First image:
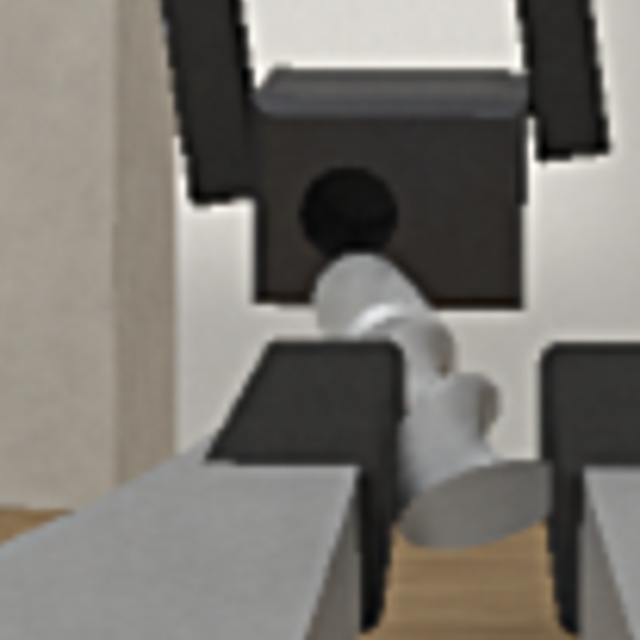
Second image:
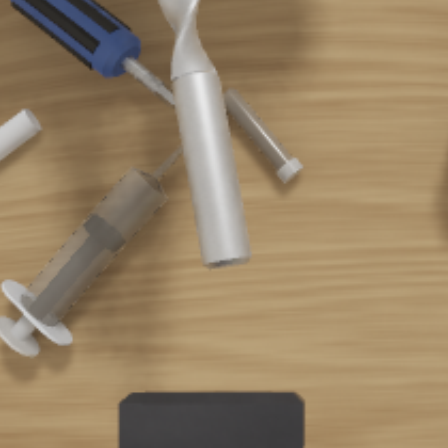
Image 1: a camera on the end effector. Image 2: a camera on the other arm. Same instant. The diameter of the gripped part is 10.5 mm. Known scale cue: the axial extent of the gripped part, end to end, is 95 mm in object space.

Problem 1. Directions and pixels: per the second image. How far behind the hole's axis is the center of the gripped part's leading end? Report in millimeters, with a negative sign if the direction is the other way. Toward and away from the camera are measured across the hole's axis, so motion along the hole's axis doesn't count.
3.9
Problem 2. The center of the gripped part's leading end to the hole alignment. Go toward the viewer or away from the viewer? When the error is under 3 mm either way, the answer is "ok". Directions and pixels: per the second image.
Toward
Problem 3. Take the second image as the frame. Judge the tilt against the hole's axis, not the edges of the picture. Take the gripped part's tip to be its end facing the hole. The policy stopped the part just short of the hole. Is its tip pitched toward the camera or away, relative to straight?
Its tip is pitched away from the camera.
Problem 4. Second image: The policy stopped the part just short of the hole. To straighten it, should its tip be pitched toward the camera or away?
Its tip should be pitched toward the camera.
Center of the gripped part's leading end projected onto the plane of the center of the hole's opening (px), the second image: [228, 391]
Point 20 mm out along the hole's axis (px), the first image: [334, 255]
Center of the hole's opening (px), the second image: [243, 392]
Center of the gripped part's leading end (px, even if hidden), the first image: [361, 301]
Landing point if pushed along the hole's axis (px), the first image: [377, 243]
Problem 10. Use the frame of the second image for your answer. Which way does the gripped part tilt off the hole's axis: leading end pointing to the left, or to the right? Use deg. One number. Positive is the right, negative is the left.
9
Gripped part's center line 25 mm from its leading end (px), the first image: [381, 335]
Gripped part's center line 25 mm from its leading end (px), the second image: [208, 152]
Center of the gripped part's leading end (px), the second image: [228, 265]
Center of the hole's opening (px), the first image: [348, 214]
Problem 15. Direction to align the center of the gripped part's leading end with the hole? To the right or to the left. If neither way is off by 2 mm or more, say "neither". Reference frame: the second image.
Right
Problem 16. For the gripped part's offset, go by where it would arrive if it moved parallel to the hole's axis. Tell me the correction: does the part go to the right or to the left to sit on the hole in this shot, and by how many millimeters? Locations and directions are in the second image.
To the right, 3.1 millimeters
